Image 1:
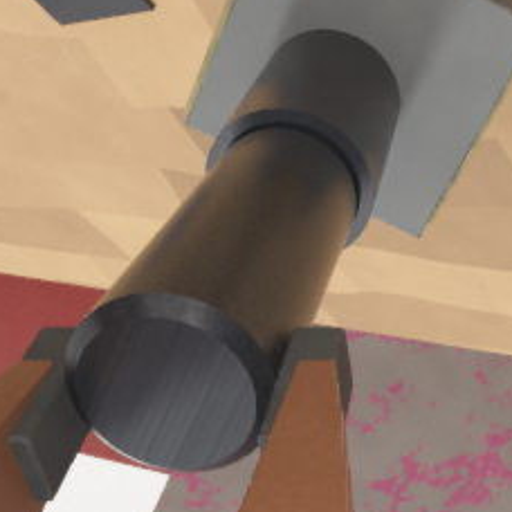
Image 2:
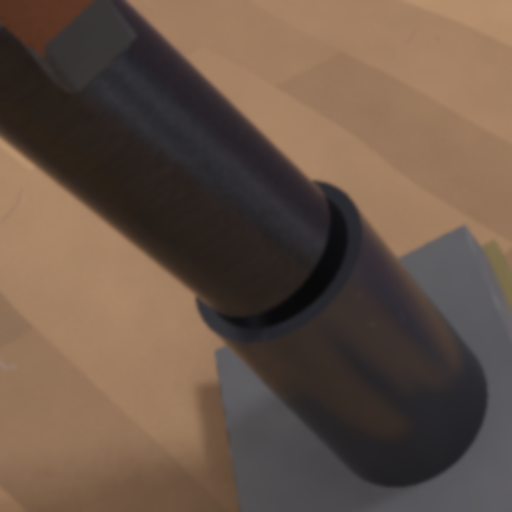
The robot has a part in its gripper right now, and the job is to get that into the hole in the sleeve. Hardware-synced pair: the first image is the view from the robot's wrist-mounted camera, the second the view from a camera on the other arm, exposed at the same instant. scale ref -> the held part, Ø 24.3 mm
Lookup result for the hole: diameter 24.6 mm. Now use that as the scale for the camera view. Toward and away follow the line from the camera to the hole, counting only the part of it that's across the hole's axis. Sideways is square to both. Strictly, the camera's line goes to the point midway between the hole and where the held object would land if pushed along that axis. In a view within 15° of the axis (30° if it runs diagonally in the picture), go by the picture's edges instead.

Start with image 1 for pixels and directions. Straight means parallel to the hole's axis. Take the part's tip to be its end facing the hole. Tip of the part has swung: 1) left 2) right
2

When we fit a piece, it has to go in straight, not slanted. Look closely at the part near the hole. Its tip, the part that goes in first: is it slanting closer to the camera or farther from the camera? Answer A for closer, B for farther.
B

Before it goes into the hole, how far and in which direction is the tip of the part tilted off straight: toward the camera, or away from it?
5° away from the camera
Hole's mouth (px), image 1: (289,188)
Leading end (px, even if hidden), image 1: (287,194)
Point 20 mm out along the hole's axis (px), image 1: (264,243)
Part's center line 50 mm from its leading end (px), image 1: (206,330)
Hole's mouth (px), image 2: (275,257)
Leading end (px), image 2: (267,249)
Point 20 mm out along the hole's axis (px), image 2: (205,179)
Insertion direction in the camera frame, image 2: [0.56, 0.66, 0.50]
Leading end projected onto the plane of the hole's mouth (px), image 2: (275,257)
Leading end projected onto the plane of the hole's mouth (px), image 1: (290,188)

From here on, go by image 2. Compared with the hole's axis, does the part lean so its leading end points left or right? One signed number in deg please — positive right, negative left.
+5

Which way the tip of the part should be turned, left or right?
It should be turned to the left.
